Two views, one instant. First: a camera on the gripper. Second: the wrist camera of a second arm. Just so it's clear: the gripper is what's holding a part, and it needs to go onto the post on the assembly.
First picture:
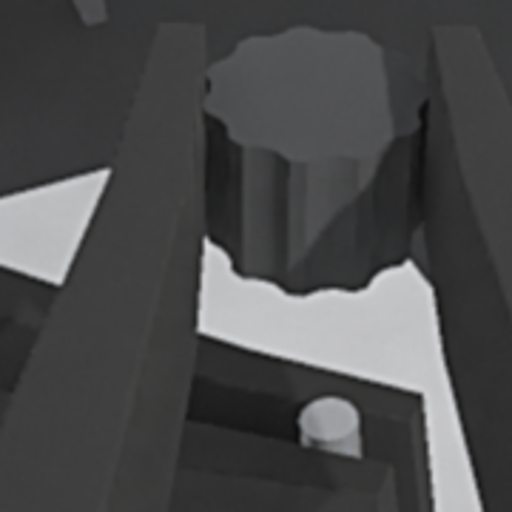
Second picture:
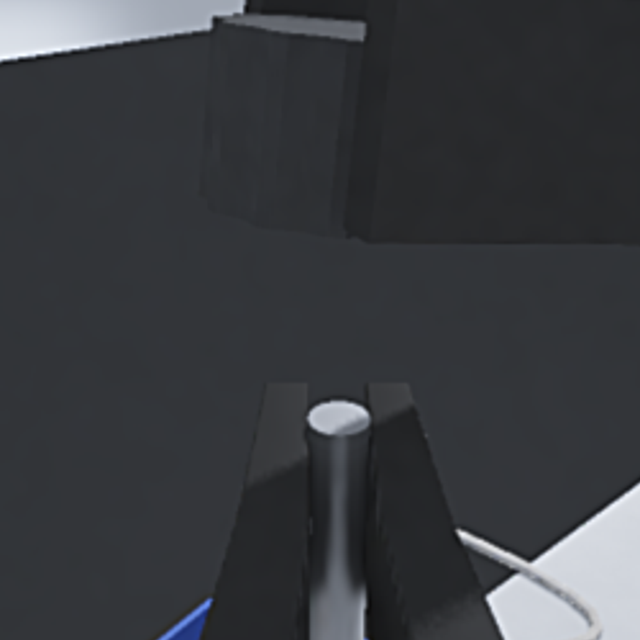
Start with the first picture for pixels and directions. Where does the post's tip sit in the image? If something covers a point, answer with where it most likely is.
[329, 418]
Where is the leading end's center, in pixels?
[312, 218]
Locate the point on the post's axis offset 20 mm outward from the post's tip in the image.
[315, 254]
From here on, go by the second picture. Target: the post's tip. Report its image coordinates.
[339, 418]
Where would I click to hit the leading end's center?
[319, 206]
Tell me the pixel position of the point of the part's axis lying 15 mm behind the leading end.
[337, 36]
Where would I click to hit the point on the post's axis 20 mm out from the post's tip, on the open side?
[342, 229]
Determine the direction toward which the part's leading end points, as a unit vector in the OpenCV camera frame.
[-0.10, 0.96, 0.26]
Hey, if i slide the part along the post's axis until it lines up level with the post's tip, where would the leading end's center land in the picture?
[317, 423]
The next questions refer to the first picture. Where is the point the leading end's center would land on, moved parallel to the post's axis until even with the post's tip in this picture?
[327, 403]
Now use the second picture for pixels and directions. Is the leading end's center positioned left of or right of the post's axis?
left
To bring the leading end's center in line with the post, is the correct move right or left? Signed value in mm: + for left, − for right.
-2.1
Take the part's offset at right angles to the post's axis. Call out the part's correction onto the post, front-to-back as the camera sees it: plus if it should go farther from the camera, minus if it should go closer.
+1.1 mm
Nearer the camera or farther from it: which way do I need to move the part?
Farther from it.
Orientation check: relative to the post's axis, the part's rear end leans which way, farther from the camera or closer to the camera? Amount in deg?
farther, 8°
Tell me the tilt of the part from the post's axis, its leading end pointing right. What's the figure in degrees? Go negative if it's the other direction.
-5
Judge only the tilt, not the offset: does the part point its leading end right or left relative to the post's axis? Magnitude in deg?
left, 5°
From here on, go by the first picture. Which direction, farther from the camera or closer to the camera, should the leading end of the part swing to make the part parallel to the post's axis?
closer
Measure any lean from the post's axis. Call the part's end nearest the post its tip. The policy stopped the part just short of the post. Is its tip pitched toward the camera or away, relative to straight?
Its tip is pitched away from the camera.
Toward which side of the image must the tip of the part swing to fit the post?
Right
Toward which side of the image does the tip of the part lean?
Left
